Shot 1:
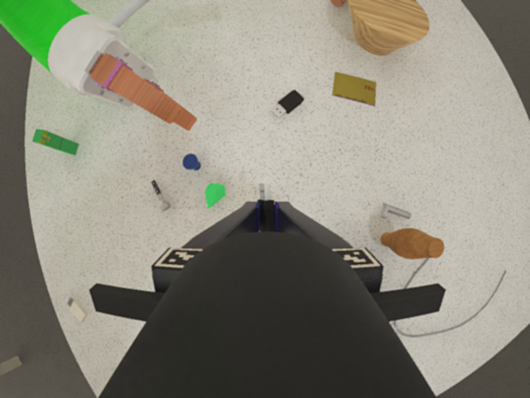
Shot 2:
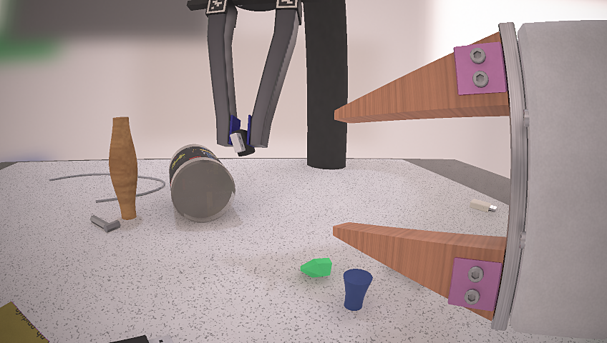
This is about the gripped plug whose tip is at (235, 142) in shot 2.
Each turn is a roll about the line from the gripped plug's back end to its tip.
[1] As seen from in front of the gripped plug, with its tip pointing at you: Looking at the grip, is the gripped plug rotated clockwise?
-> No
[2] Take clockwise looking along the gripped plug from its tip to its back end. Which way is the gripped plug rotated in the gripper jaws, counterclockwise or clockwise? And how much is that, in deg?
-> Counterclockwise, 19.3°
